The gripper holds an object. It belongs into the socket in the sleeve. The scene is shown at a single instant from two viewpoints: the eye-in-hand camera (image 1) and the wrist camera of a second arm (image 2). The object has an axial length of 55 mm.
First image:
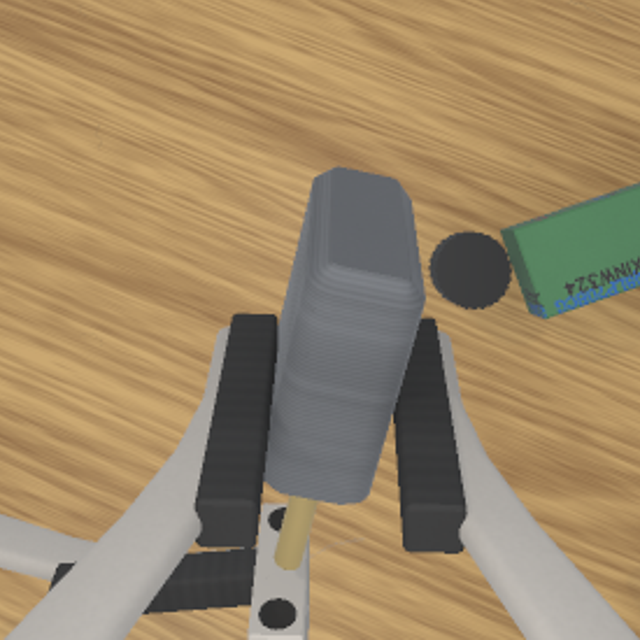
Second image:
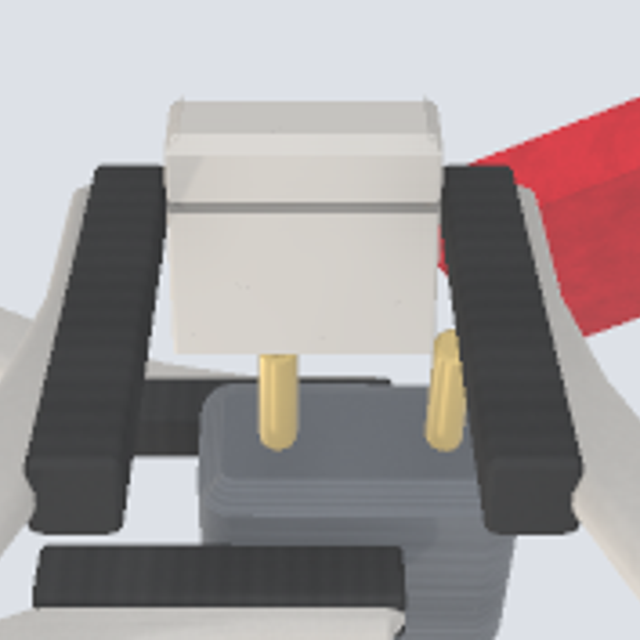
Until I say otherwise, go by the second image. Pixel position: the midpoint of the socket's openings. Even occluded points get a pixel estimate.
(303, 327)
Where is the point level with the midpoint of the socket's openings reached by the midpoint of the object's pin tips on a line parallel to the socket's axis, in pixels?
(366, 320)
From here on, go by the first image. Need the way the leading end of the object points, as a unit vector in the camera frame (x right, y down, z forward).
[-0.22, 0.92, 0.32]
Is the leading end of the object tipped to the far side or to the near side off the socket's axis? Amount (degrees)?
Far side, 1°
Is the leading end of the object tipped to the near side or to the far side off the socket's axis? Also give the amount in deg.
Far side, 1°
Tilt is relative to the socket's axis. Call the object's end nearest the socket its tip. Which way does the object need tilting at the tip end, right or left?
Right
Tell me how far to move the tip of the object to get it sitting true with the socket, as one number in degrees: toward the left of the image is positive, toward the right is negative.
-12°
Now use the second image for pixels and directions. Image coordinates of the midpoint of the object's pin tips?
(366, 343)
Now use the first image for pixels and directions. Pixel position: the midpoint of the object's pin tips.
(290, 515)
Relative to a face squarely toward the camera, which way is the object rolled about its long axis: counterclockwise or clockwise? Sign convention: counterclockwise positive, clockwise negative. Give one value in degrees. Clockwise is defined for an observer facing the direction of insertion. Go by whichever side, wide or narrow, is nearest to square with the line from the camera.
8
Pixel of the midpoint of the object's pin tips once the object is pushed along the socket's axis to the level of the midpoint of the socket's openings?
(290, 532)
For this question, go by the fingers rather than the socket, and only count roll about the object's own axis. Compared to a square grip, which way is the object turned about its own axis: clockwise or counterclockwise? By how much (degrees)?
0°
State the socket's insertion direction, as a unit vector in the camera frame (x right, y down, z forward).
[-0.01, 0.95, 0.31]
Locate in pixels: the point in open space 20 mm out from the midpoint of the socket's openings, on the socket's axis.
(281, 458)
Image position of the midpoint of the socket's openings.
(281, 564)
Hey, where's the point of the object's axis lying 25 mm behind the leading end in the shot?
(323, 389)
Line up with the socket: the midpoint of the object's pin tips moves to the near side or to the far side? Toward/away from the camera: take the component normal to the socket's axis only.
Near side
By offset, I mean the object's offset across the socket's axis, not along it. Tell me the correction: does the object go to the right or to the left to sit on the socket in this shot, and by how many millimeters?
To the left, 1 millimeter
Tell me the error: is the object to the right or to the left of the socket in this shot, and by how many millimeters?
To the right, 1 millimeter
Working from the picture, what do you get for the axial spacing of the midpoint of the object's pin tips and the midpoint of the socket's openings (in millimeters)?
3 mm
